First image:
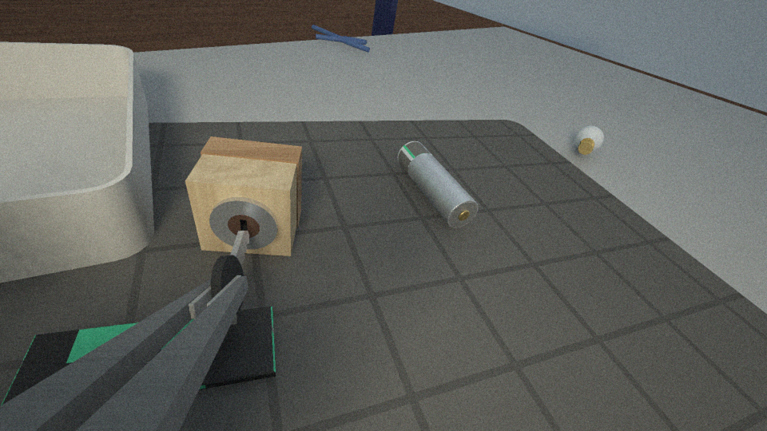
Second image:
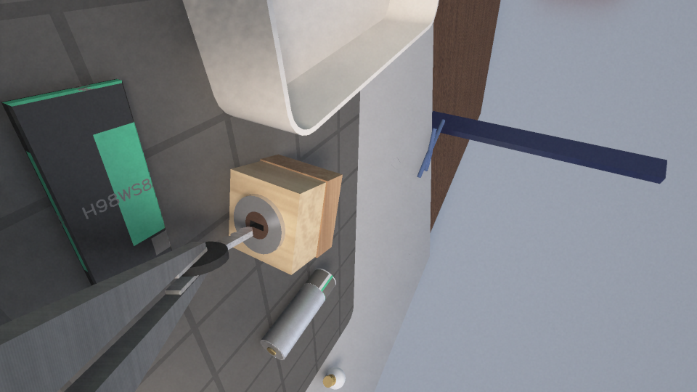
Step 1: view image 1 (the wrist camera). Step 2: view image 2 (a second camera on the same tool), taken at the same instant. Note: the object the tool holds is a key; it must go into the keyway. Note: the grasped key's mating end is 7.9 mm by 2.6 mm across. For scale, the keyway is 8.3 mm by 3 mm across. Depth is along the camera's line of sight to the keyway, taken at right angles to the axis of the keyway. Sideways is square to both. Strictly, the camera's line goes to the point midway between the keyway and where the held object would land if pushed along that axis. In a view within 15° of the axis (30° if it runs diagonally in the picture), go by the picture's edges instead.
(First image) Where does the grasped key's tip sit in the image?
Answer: (245, 232)

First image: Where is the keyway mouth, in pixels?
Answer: (243, 226)

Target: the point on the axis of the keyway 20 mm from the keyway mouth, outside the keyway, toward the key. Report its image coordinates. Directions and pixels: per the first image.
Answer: (232, 259)

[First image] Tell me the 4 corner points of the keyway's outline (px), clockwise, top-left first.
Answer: (239, 219), (246, 219), (248, 233), (241, 233)

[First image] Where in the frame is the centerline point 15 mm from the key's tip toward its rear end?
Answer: (237, 257)

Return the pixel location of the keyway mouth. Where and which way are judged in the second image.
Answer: (256, 225)

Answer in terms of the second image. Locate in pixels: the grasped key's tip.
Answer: (250, 229)

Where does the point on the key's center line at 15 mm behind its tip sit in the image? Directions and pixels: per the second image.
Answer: (226, 242)

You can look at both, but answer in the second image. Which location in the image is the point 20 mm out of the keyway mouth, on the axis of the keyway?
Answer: (224, 241)

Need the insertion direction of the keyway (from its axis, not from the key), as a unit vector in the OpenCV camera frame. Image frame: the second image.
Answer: [0.46, -0.26, 0.85]

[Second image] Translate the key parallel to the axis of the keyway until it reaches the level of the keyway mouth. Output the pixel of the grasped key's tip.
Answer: (255, 227)

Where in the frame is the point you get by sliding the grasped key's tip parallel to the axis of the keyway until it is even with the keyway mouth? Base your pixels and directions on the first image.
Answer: (247, 228)

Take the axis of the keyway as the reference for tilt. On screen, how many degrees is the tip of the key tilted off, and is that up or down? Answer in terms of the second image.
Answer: 2°, up

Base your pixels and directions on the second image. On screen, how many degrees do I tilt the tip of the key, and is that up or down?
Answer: 2°, down

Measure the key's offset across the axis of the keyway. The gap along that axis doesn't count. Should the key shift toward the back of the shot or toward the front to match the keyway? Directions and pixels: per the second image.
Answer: Toward the front

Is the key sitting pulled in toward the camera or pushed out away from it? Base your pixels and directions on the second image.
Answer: Pushed out away from the camera, 1.5 mm.

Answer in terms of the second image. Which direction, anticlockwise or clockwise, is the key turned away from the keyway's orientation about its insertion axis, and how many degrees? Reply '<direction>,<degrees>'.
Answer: anticlockwise,12

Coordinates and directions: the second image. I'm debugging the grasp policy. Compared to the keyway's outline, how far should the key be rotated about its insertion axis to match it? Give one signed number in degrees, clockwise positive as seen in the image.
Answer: 12°

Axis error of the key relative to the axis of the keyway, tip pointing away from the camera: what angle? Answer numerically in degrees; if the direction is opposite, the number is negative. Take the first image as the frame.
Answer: 1

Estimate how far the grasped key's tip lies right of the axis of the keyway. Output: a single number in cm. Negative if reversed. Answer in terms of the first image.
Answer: 0.15

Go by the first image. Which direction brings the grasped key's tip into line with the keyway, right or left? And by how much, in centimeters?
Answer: 0.15 cm left
